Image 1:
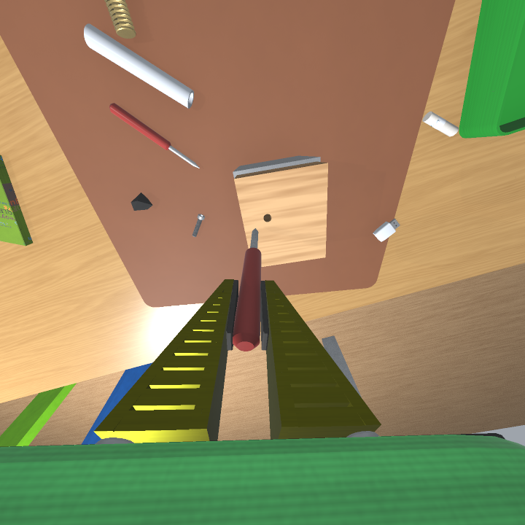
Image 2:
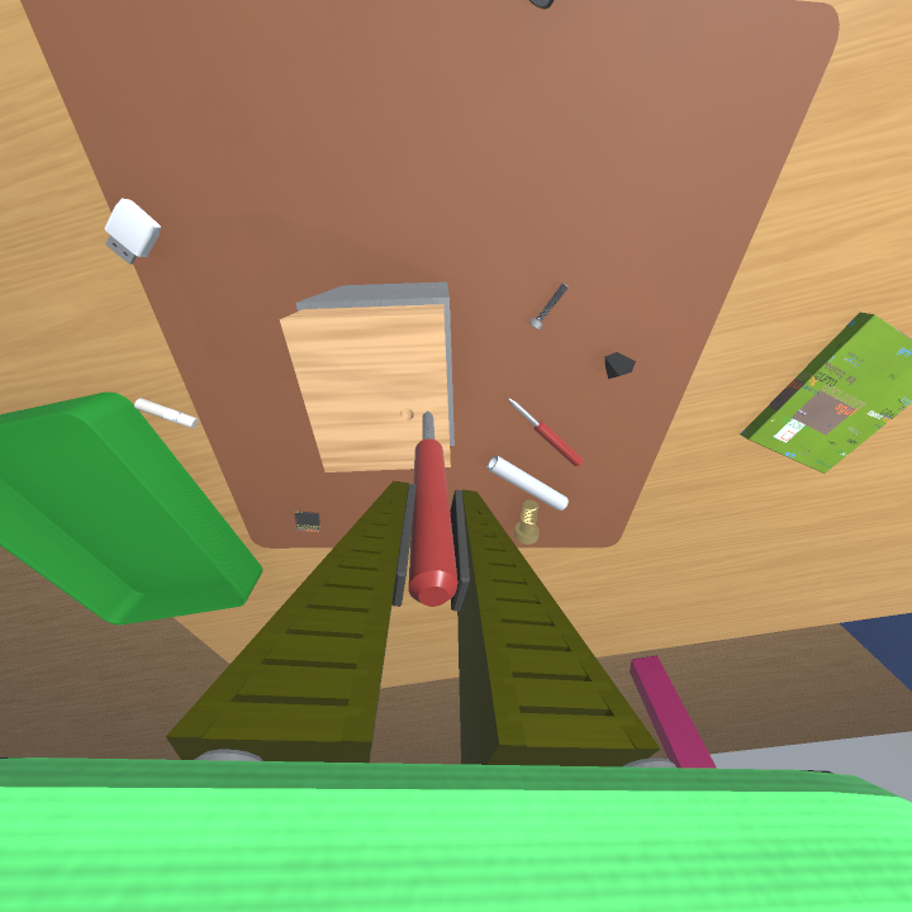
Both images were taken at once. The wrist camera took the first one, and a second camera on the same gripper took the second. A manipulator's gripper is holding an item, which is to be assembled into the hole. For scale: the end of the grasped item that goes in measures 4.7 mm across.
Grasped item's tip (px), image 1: (255, 228)
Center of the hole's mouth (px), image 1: (267, 218)
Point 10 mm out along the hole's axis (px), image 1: (268, 222)
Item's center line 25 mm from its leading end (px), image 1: (254, 243)
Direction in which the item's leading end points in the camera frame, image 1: [0.00, -0.57, 0.82]
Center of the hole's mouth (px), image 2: (407, 414)
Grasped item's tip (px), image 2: (427, 411)
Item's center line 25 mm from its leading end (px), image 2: (428, 434)
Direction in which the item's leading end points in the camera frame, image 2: [-0.09, -0.49, 0.87]
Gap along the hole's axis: 7.3 mm
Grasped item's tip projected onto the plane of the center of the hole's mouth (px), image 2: (428, 405)
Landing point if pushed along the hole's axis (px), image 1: (255, 225)
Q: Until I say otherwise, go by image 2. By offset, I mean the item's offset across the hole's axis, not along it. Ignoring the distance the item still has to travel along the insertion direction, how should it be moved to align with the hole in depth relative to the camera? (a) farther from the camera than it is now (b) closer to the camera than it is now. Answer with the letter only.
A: a
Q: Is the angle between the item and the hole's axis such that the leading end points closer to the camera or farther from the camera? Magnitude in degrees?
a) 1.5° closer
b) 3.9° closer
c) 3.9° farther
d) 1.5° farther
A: c
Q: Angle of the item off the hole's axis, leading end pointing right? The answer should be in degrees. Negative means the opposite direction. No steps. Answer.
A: -2.2
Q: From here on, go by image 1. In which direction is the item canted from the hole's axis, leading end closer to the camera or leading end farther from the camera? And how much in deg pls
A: 3.4° closer
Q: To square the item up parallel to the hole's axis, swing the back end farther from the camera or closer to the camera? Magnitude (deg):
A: 3.4° closer
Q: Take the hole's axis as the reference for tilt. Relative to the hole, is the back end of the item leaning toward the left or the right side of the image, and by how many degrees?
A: Toward the left side, 2.9 degrees
